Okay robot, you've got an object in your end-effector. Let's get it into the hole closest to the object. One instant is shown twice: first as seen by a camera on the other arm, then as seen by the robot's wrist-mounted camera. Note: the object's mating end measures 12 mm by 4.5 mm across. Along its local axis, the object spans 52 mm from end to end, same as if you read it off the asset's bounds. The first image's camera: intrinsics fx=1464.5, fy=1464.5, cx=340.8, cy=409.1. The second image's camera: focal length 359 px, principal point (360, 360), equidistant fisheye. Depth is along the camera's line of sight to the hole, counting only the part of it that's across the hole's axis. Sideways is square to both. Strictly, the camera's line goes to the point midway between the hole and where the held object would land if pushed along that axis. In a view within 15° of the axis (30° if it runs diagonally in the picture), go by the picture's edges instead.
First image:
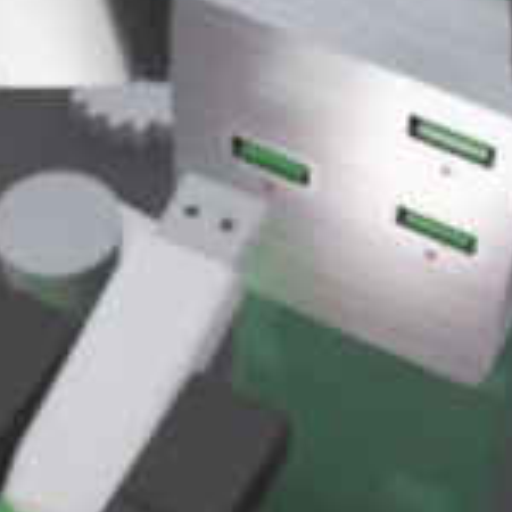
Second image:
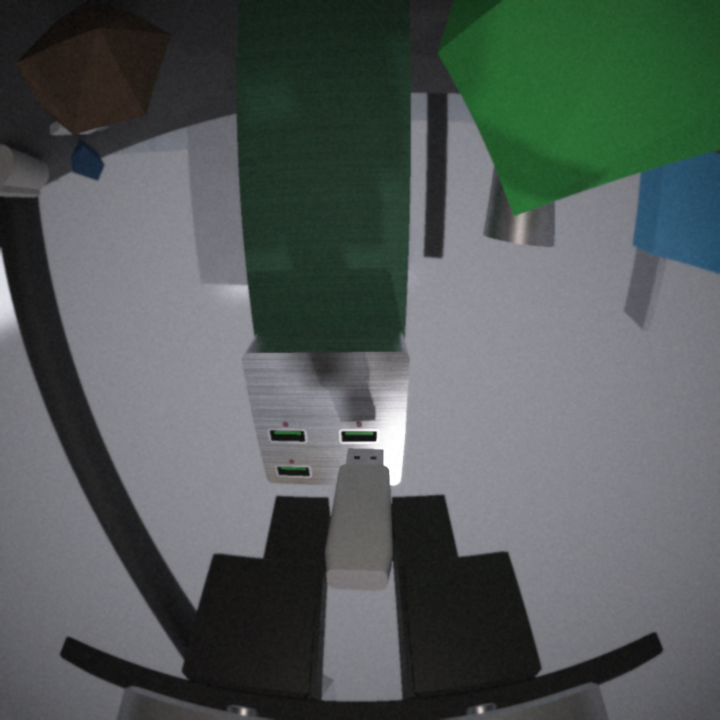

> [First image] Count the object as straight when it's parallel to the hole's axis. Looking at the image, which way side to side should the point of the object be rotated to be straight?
Right

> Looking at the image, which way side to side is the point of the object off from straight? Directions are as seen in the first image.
Left

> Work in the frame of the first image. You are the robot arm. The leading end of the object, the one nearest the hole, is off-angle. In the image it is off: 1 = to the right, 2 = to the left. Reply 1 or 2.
2

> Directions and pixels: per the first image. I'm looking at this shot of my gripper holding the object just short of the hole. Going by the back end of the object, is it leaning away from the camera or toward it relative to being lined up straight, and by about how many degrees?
Away from the camera, 7°

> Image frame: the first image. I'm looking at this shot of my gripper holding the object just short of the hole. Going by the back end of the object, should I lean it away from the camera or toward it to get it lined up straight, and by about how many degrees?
Toward the camera, 7°

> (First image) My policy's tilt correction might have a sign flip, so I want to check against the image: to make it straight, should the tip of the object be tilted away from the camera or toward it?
The tip should be tilted away from the camera.

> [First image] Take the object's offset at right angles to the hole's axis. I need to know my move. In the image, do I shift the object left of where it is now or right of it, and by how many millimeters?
Right of it, 2.2 mm

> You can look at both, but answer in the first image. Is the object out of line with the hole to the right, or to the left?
left

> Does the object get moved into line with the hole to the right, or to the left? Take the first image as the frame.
right
